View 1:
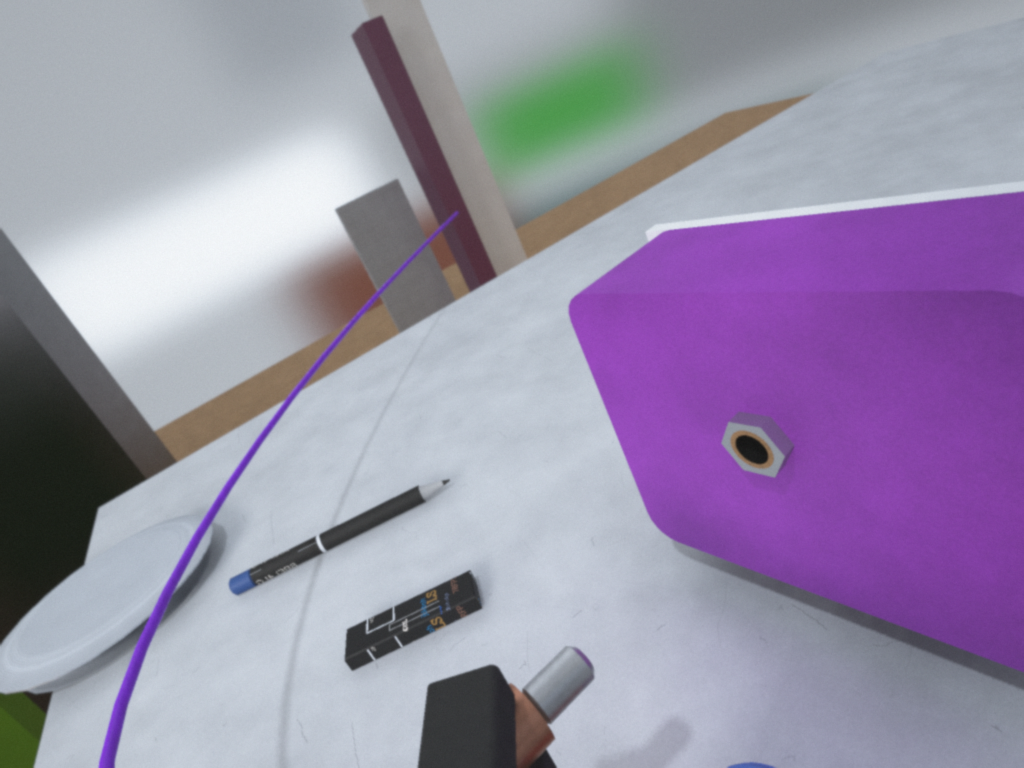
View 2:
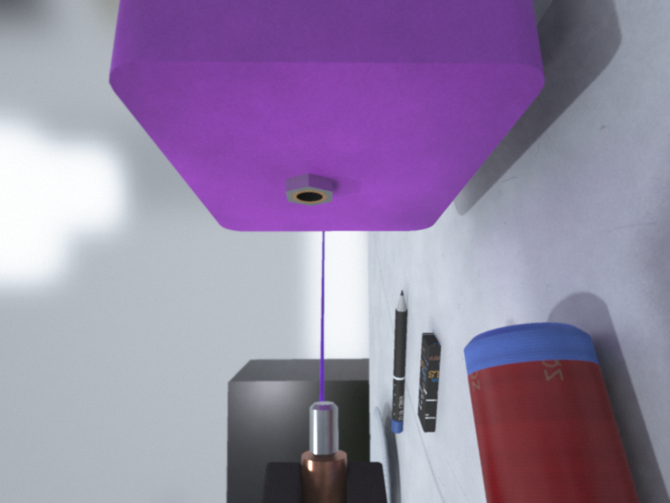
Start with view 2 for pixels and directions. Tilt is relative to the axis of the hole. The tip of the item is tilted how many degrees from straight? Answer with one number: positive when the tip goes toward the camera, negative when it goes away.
+4.1°
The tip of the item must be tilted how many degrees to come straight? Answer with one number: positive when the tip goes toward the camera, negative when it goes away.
-4.1°
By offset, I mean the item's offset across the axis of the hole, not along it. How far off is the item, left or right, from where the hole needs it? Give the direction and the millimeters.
4.4 mm right
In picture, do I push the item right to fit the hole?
No
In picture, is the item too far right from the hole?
Yes
